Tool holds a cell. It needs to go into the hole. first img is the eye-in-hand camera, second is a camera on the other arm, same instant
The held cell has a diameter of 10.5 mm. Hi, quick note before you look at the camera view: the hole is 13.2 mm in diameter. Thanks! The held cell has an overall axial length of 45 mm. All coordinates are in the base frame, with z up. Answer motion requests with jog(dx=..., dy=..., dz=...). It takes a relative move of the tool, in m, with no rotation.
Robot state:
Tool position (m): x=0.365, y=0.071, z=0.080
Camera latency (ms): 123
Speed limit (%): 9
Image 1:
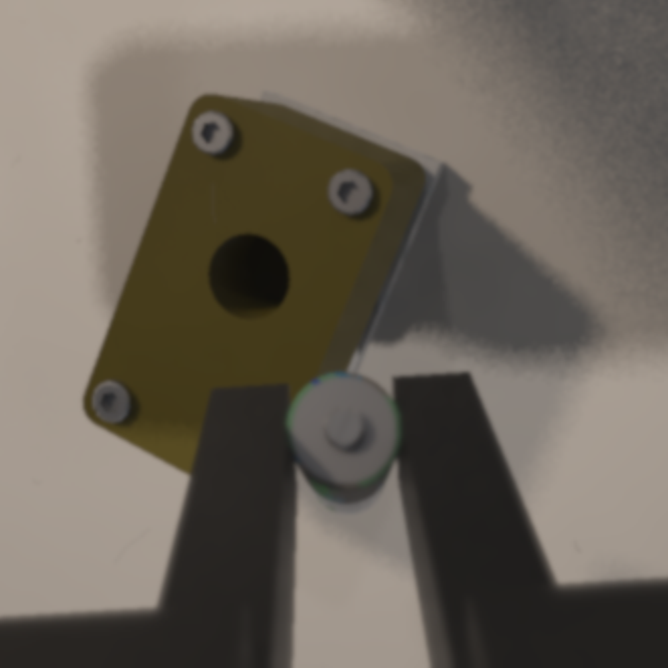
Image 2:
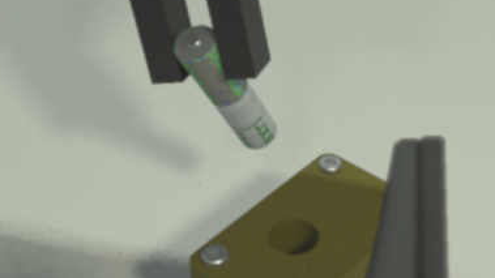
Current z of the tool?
0.080 m
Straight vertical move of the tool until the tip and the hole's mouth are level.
jog(dx=0.000, dy=0.000, dz=-0.011)
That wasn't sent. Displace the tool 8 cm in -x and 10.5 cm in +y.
jog(dx=-0.080, dy=0.105, dz=0.000)
